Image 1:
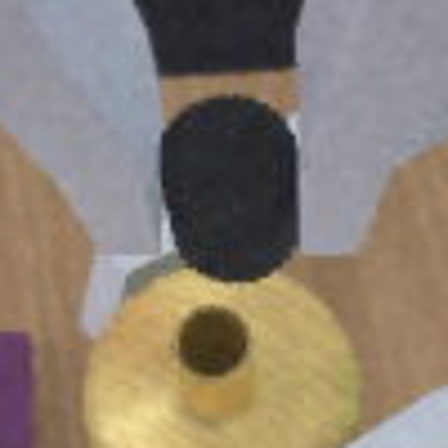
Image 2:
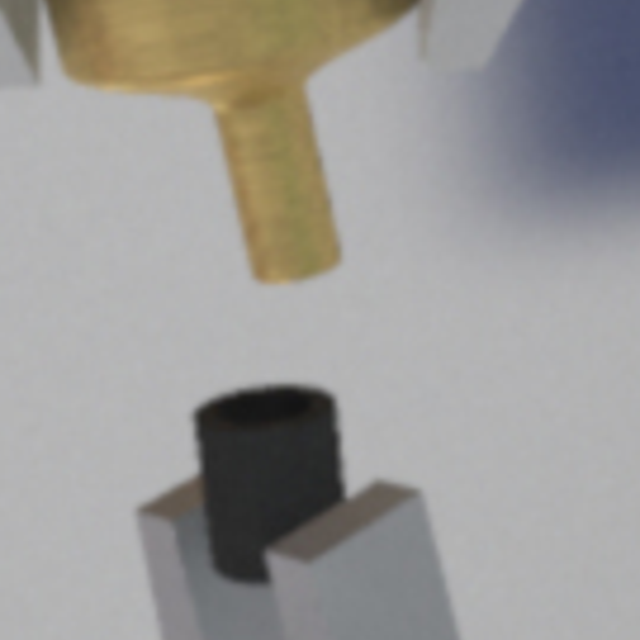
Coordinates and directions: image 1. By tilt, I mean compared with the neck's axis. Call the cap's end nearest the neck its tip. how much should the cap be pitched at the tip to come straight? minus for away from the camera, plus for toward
-7°

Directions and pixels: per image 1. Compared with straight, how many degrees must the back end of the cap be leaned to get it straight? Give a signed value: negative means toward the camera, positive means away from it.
-7°

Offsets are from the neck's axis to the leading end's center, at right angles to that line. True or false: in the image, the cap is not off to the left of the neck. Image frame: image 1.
True

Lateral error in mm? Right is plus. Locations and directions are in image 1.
4.9 mm

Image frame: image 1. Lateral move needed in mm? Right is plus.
-4.9 mm

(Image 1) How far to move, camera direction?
11.0 mm toward the camera.

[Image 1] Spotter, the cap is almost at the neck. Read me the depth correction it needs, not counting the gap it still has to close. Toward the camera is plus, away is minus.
+11.0 mm

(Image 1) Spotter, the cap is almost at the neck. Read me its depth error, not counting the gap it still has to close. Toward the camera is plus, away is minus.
-11.0 mm
